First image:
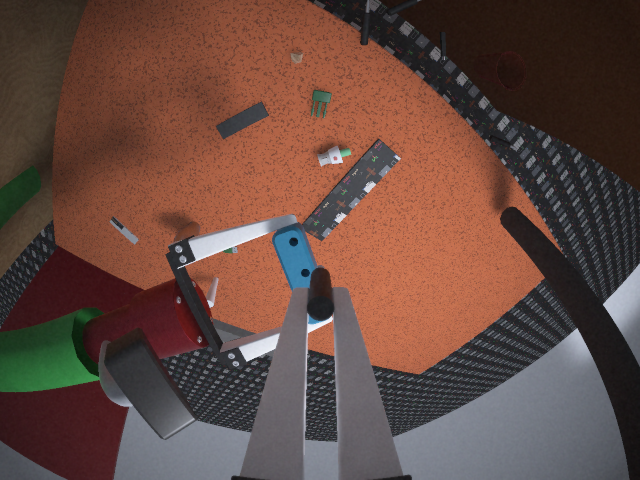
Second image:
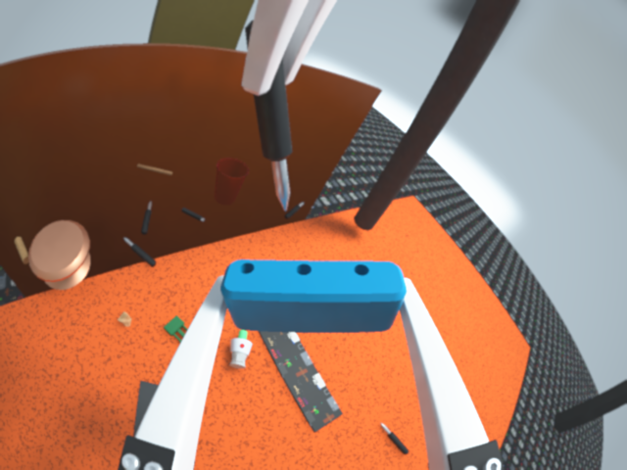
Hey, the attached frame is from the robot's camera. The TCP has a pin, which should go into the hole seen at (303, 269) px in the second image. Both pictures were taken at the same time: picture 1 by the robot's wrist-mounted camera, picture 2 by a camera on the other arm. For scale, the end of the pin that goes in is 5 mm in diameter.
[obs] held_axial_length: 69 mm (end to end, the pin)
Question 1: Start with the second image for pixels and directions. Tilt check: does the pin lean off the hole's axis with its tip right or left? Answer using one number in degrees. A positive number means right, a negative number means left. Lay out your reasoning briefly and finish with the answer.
Tip at [285, 210]
30 mm back along its center line: [275, 136]
If it were straight, that would be at [281, 135]
The difference has a component of 6.3 px left
At about 3.05 px/mm, that's 6.3 / 3.05 = 2.1 mm
Its tail end leans asin(2.1 / 30) = 4° that way, so its tip points right
Answer: +4

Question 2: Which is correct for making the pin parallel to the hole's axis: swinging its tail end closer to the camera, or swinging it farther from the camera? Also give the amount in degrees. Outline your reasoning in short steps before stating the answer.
If it were straight, the pin would be seen about 56° from end-on
It's seen about 56° from end-on
Its tail end leans 56 - 56 = 0°
Answer: 0°

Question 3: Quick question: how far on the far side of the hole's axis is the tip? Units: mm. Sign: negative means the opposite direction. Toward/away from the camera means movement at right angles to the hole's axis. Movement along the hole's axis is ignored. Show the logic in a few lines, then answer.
The second image: tip at [285, 210], hole at [303, 269]
The first image: tip at [320, 266], hole at [305, 273]
Let g be the gap along the axis, d the offset away from the second image's camera, and s the offset to the right in the second image
s ≈ -6.0 mm
In the second image it looks 22.8 mm out along the axis: 0.68 g + 0.73 d + 0.03 s = 22.8
In the first image it looks 8.6 mm across the axis (right is positive): 0.86 d + 0.52 s = 8.6
Solving: g = 19.2 mm, d = 13.6 mm
Answer: +13.6
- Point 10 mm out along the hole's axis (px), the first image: [304, 278]
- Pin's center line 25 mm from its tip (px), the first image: [320, 277]
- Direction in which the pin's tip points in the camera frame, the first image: [0.00, -0.18, 0.98]
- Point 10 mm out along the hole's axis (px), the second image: [303, 251]
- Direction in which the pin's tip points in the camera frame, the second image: [0.06, 0.75, 0.66]
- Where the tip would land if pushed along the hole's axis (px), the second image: [288, 246]
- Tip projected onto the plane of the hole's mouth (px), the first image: [319, 257]

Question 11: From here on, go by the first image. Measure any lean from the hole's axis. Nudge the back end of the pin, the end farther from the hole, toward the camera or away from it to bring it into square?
Away from it

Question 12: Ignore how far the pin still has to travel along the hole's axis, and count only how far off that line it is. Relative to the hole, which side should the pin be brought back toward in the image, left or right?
Left

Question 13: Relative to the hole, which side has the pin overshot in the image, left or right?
Right
